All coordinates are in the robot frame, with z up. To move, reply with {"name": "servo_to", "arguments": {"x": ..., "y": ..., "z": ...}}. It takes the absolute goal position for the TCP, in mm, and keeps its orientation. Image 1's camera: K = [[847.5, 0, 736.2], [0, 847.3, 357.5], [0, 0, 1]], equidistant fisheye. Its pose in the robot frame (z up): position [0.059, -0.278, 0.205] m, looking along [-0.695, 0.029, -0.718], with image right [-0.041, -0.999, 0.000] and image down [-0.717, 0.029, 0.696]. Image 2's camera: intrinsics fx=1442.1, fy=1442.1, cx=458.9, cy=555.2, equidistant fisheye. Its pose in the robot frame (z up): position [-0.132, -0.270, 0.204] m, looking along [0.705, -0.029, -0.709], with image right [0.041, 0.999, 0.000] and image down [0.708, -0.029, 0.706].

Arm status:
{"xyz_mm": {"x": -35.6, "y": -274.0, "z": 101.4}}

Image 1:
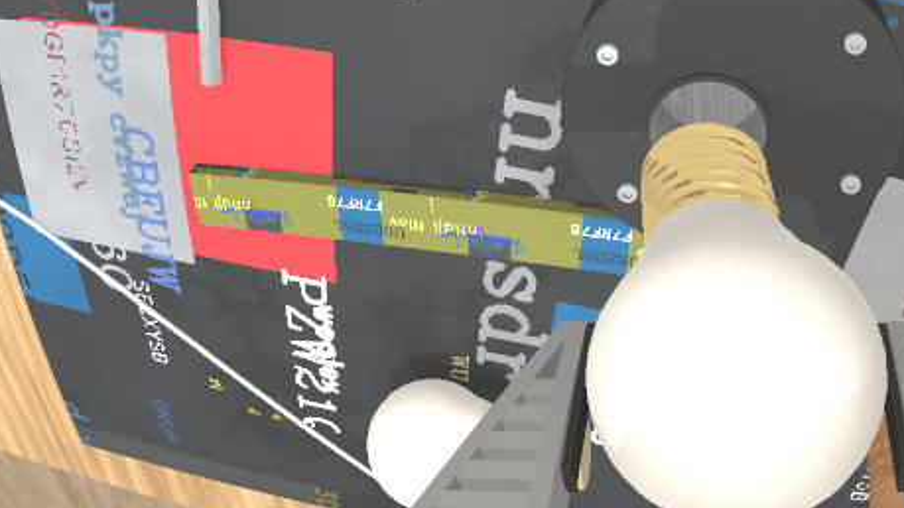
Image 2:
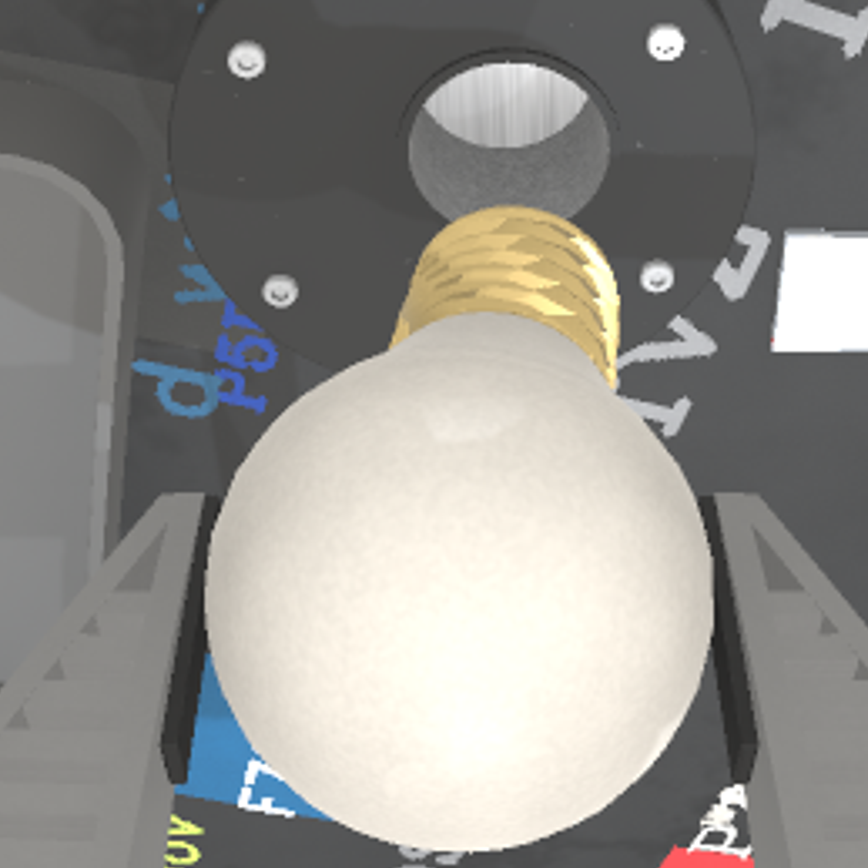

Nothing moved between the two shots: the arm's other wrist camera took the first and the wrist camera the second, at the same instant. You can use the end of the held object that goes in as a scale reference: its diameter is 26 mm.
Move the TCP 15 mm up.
{"name": "servo_to", "arguments": {"x": -35.6, "y": -274.0, "z": 116.4}}
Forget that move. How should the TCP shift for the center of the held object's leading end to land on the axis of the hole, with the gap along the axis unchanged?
{"name": "servo_to", "arguments": {"x": -41.0, "y": -274.0, "z": 101.4}}
